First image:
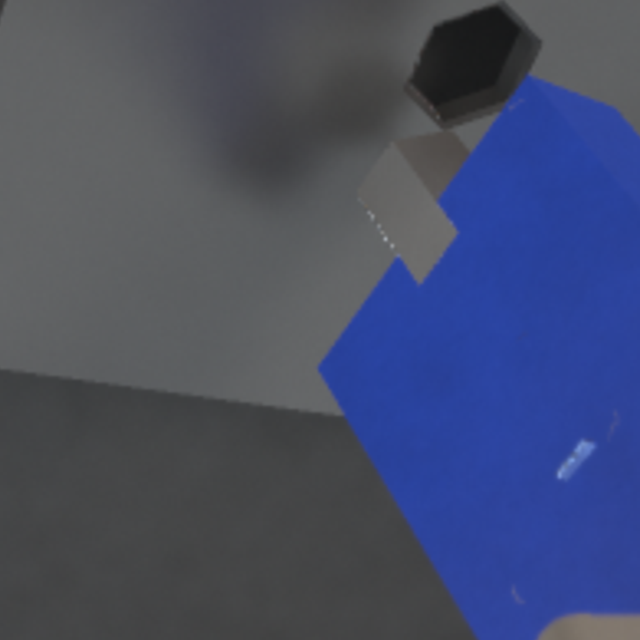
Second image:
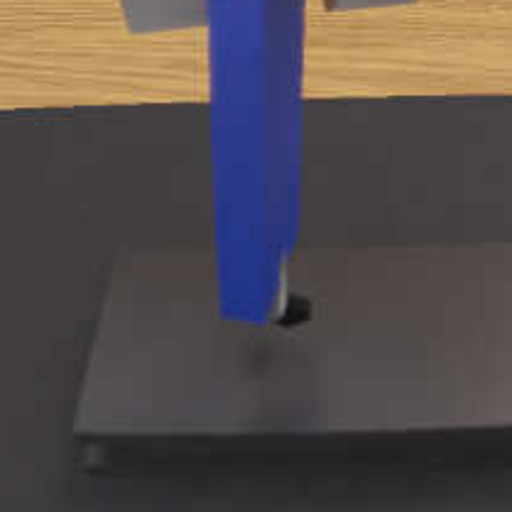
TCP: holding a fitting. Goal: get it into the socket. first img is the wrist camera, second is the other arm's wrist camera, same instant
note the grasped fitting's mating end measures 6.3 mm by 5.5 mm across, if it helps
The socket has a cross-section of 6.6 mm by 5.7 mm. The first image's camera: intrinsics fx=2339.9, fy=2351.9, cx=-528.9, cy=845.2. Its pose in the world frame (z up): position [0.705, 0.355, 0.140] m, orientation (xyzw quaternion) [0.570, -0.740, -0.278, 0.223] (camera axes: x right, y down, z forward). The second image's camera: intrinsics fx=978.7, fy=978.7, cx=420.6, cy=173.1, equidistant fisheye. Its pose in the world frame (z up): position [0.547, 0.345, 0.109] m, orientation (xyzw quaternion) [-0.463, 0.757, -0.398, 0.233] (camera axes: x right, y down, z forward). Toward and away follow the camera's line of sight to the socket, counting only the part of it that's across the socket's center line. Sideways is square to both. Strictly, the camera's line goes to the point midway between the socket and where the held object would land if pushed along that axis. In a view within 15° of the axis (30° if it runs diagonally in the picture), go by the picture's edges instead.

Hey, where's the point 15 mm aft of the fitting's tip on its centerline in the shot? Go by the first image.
[526, 335]

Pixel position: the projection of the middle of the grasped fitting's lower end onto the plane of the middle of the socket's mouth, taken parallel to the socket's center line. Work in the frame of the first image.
[386, 139]

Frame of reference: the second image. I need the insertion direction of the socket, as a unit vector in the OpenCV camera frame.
[-0.02, 0.82, 0.57]

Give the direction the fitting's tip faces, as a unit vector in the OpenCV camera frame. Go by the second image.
[-0.09, 0.79, 0.60]

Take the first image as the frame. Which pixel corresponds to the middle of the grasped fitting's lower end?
[414, 179]

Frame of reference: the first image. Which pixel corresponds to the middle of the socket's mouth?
[472, 66]

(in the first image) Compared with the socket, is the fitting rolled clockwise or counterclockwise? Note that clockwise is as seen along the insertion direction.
Clockwise

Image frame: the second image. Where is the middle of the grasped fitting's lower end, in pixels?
[262, 307]

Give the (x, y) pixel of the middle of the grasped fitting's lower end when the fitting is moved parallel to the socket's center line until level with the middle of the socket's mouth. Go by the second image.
[265, 334]

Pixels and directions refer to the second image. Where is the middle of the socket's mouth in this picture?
[288, 310]

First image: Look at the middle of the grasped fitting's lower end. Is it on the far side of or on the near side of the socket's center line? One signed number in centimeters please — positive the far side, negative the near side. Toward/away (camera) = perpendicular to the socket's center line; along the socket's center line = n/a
0.04

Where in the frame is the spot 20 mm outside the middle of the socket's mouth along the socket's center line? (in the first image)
[613, 244]

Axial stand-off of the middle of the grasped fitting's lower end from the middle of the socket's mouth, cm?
0.48 cm

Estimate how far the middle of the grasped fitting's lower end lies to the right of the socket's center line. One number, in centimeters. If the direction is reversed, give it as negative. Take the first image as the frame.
-0.54

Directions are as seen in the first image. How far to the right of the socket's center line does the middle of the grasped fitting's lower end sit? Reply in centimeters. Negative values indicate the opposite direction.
-0.54

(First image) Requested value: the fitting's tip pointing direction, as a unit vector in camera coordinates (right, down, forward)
[-0.08, -0.70, 0.71]

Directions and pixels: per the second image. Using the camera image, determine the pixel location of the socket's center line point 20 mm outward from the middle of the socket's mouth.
[277, 190]

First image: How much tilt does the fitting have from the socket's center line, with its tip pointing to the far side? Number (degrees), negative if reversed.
-5

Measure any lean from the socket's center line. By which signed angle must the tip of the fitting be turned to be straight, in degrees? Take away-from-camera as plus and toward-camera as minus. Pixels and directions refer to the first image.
+5°

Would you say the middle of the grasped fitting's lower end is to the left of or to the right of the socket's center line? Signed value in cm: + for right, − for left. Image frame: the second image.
-0.34
